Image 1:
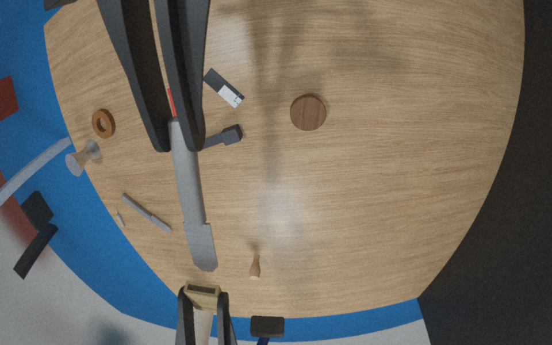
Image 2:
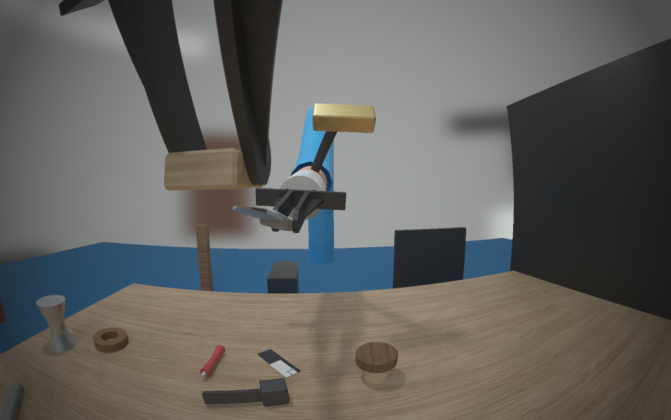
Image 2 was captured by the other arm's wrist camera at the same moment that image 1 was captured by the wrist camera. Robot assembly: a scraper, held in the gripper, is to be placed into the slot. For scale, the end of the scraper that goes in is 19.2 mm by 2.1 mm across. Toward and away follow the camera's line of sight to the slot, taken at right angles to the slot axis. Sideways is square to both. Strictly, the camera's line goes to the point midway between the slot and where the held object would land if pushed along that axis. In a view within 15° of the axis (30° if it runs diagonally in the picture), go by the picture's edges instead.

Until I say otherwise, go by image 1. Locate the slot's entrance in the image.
(201, 288)
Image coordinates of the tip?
(207, 271)
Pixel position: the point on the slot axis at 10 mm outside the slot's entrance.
(197, 283)
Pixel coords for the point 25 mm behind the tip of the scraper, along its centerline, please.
(202, 248)
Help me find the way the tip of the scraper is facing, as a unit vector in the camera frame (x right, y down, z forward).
[-0.02, 0.93, 0.38]
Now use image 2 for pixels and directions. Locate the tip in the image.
(244, 207)
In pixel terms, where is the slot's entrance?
(235, 176)
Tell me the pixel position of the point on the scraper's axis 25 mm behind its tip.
(258, 213)
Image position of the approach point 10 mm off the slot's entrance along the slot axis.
(242, 178)
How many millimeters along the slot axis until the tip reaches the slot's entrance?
4 mm
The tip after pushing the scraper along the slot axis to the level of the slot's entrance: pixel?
(241, 207)
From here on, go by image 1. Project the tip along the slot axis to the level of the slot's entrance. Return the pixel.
(209, 273)
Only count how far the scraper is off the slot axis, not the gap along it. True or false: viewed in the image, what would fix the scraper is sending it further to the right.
False
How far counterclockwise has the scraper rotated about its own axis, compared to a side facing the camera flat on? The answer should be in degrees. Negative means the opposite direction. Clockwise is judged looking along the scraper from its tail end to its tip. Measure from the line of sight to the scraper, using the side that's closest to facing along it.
-23
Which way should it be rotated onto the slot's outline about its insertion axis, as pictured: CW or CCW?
CW
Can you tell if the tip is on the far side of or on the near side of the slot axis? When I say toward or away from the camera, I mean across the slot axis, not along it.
far side
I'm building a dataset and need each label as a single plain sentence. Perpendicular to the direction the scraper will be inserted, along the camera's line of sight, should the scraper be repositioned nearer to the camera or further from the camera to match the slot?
It should be repositioned nearer to the camera.
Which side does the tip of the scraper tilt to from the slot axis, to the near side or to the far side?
near side
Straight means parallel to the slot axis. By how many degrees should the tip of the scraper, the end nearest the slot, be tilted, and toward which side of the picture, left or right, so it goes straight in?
7° to the right
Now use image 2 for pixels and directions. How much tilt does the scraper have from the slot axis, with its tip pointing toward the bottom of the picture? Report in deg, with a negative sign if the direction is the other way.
-11
